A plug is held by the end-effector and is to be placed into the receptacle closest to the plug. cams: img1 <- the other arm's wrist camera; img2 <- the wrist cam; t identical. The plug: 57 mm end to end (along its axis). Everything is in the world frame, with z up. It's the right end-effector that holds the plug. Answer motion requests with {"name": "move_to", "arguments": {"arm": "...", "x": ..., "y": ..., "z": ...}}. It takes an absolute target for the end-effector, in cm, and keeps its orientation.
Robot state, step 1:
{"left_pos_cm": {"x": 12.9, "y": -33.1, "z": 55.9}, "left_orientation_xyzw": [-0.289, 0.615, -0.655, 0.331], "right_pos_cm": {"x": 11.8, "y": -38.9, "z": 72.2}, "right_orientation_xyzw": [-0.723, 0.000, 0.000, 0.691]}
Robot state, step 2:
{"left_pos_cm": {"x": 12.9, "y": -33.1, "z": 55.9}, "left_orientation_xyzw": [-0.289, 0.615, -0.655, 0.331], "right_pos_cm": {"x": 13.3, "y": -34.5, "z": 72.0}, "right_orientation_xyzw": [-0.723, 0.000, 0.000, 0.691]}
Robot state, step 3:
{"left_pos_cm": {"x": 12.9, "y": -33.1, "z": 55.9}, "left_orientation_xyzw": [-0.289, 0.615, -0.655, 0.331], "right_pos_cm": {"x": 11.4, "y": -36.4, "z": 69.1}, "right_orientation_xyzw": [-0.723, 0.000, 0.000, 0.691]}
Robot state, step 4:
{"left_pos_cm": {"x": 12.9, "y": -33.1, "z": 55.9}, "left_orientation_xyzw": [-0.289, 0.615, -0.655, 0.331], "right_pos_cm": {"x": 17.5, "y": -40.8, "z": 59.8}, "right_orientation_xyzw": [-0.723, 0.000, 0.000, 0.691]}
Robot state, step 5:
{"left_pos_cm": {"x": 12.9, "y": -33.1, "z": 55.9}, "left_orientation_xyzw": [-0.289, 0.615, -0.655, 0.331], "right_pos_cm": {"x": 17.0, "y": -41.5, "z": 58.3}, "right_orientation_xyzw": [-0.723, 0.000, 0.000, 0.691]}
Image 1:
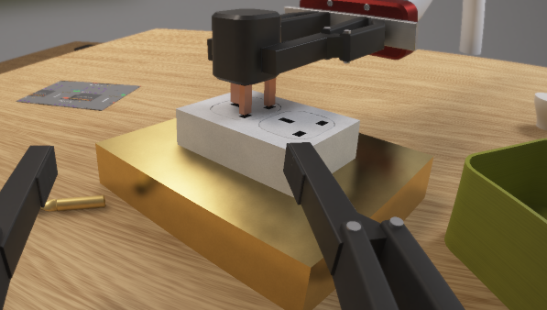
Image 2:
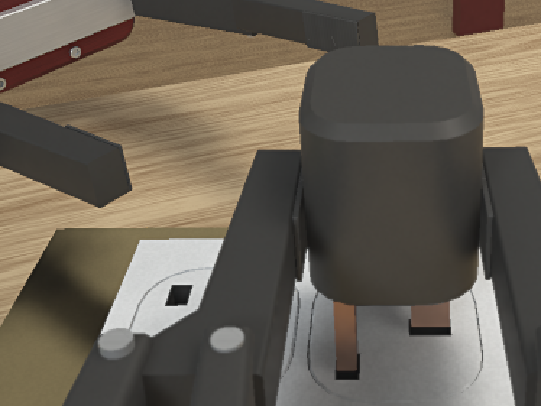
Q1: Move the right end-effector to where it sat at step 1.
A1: {"name": "move_to", "arguments": {"arm": "right", "x": 11.8, "y": -38.9, "z": 72.2}}
